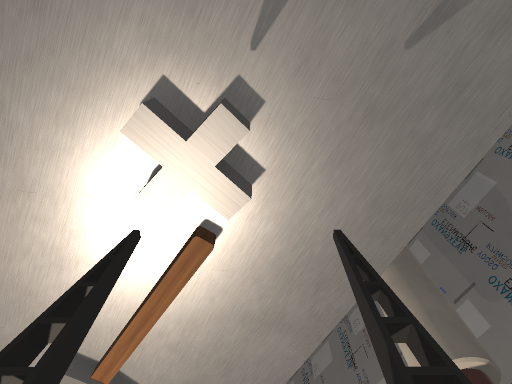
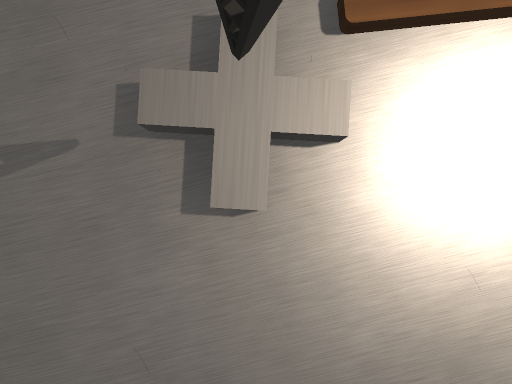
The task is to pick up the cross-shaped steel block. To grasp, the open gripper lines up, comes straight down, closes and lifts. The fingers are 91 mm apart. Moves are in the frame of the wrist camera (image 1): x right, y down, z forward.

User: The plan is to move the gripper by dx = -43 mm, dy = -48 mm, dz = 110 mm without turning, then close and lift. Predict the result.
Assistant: It's held firmly, and lifts cleanly.
